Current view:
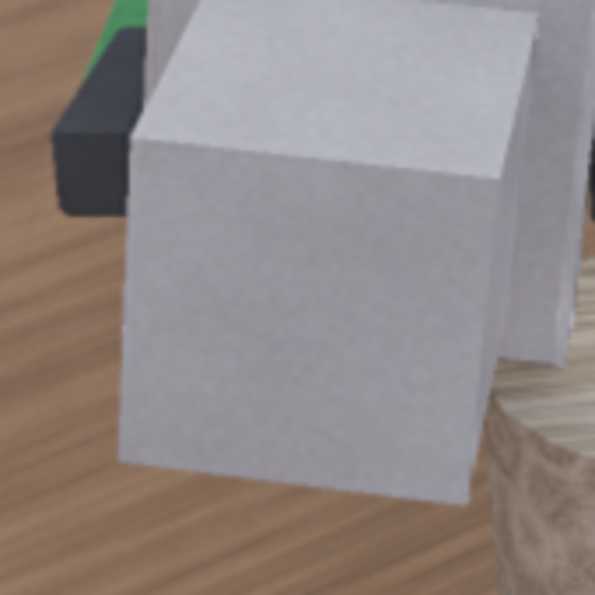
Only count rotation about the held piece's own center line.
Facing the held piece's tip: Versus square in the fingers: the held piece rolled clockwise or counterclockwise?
Clockwise

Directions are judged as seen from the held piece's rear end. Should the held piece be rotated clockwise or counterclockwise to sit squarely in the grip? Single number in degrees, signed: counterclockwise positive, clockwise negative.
-6.9

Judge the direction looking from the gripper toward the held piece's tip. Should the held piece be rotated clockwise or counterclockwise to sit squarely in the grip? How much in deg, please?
6.9° clockwise

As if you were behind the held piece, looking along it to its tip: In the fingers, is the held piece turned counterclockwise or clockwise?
Counterclockwise
